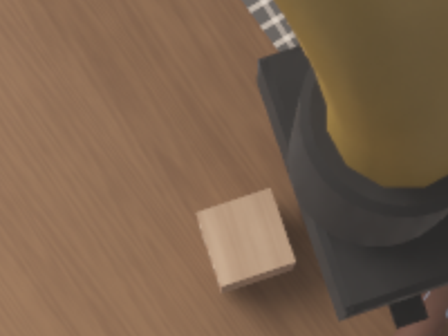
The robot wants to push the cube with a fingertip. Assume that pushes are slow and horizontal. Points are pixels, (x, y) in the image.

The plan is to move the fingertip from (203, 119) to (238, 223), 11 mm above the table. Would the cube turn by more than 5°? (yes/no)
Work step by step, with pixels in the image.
In the image, it goes mostly down.
The center of mass is at (245, 242).
The push's line passes through the center of mass.
Pushing down, through the center of mass, slides it with almost no turn.
Answer: no
